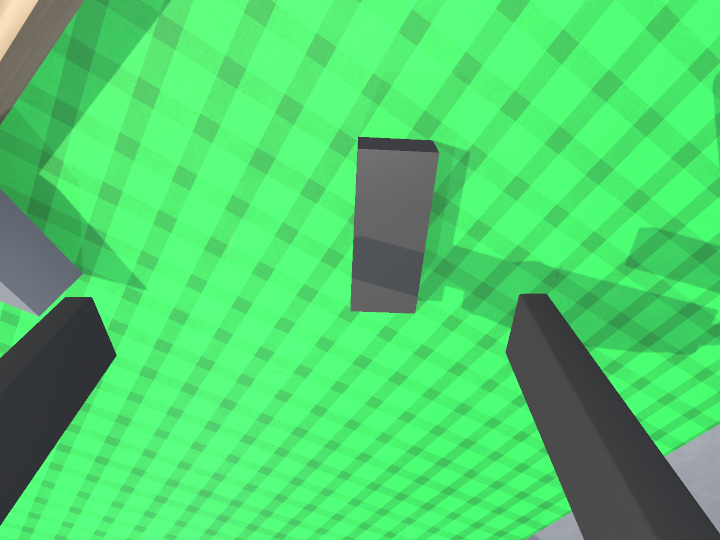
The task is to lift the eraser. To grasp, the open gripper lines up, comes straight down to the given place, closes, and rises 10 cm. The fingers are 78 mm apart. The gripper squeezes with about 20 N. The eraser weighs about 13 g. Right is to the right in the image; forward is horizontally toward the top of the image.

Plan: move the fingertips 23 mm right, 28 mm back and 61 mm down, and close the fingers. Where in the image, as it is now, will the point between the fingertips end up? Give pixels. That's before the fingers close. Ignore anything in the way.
(396, 274)

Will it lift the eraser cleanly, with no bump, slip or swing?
Yes

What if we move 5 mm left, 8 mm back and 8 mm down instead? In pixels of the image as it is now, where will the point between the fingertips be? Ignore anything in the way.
(290, 332)

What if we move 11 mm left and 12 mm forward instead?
(244, 273)

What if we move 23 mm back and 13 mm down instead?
(319, 364)

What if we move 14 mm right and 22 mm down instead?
(378, 266)

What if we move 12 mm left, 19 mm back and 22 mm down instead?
(275, 329)

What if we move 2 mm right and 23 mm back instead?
(324, 407)

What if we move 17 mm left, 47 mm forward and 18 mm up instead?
(81, 74)

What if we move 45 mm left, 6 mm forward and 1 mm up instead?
(57, 302)
